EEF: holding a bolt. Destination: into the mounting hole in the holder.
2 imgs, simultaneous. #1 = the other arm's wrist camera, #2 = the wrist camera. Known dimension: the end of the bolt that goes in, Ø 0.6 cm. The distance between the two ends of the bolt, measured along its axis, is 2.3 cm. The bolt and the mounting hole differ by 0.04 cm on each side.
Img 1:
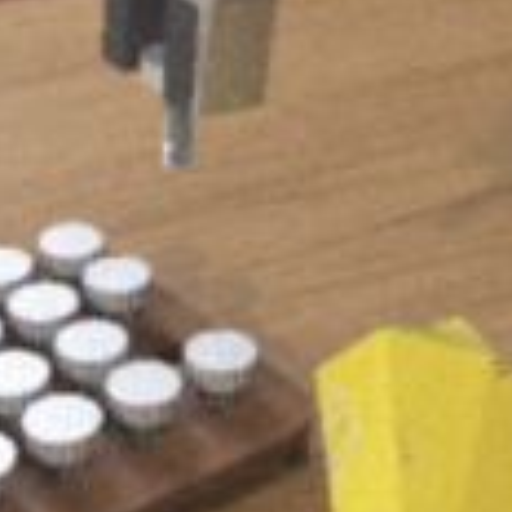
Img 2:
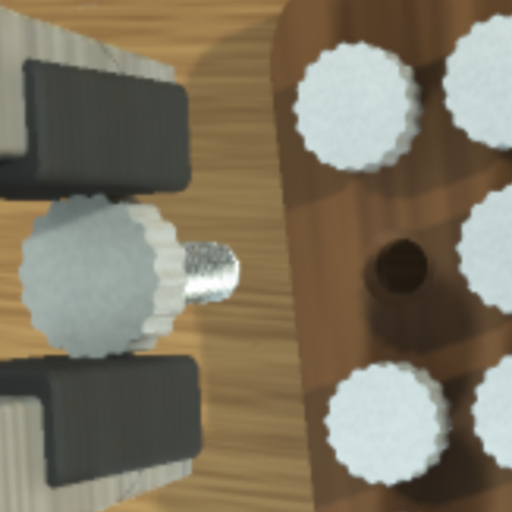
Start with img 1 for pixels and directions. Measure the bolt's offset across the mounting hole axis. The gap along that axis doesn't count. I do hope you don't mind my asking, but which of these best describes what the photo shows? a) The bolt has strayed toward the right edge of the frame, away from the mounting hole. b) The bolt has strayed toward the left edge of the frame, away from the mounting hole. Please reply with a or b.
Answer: a
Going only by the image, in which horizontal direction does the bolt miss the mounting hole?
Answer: Rightward
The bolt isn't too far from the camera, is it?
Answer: Yes, it is.
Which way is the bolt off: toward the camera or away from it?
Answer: Away from the camera, 1.8 mm.
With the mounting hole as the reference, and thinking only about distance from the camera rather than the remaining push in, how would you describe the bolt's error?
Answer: Further from the camera than the target
